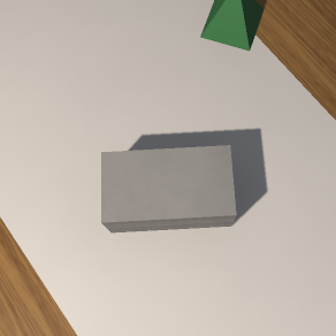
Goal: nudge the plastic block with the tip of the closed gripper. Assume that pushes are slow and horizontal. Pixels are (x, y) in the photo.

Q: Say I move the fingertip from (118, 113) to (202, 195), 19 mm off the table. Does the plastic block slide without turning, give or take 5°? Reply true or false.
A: false
